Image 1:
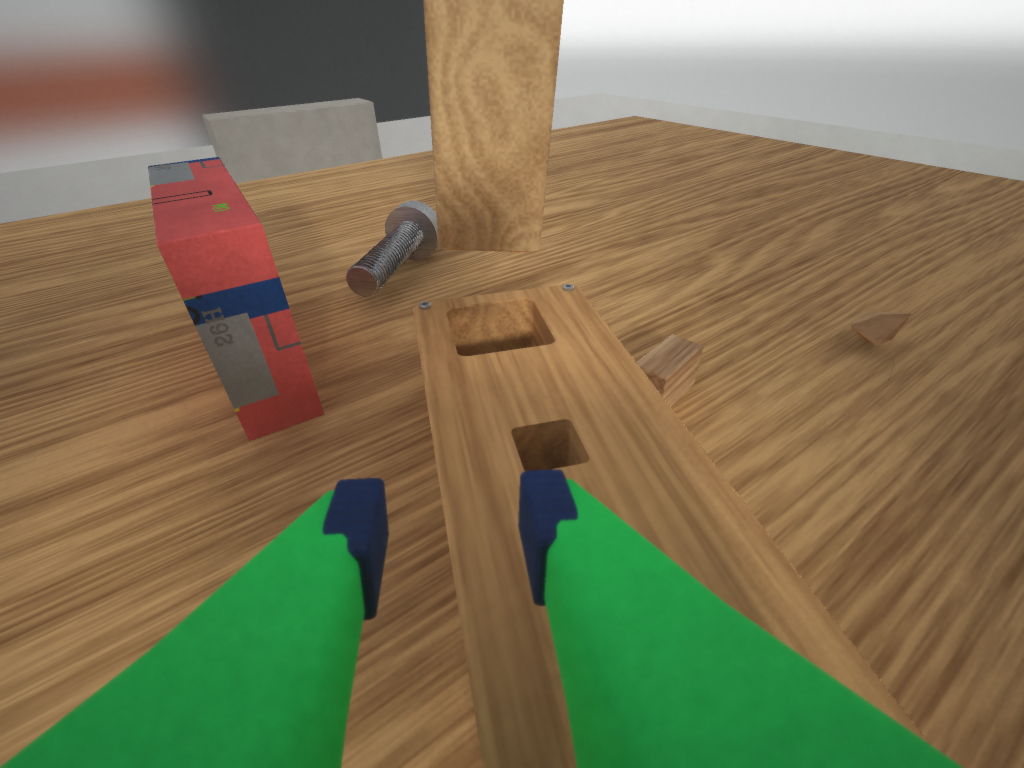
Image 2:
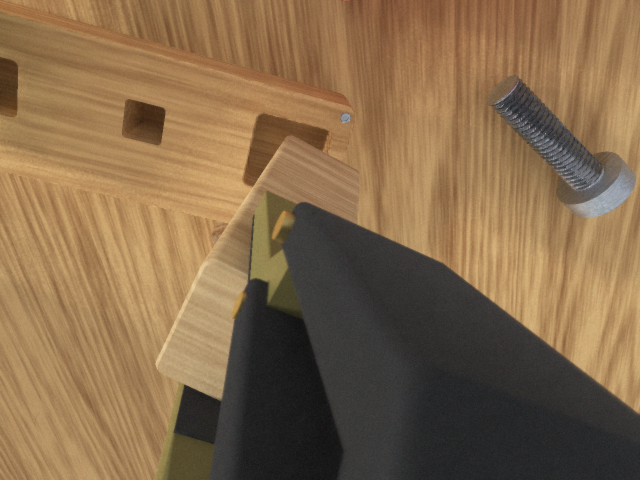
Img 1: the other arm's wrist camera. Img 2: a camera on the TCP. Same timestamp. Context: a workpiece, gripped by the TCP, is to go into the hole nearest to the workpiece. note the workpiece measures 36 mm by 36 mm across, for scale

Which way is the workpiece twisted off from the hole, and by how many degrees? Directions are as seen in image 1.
Clockwise, 12°
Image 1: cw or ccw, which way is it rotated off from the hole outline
cw
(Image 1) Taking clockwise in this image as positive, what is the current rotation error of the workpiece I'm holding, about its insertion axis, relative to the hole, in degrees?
+12°
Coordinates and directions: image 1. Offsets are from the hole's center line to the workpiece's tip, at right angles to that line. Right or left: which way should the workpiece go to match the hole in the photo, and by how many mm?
Right, 2 mm
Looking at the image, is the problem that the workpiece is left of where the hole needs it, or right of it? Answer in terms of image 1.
It's left of it.
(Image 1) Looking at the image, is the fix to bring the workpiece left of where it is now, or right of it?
The fix is to bring it right.
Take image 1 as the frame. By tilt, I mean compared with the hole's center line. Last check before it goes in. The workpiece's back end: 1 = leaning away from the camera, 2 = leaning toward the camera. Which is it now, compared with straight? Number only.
2
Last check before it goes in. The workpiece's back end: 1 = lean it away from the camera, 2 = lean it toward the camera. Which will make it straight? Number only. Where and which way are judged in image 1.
1
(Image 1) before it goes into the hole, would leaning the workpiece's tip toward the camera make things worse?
no
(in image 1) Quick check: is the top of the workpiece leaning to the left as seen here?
No.
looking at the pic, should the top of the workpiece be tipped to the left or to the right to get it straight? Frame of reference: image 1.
left
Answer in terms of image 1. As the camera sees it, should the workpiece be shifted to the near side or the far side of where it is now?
the near side
